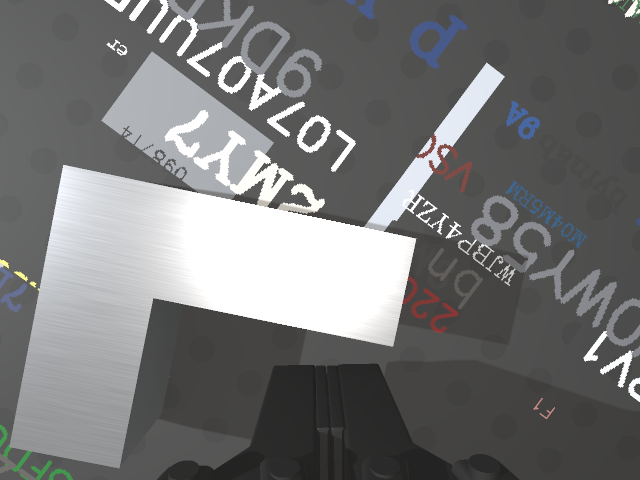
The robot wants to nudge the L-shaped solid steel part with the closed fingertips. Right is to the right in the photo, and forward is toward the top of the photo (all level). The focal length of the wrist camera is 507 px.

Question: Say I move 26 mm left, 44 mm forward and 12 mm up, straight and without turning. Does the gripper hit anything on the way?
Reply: Yes.

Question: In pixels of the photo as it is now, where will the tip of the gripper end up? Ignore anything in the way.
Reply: [201, 218]
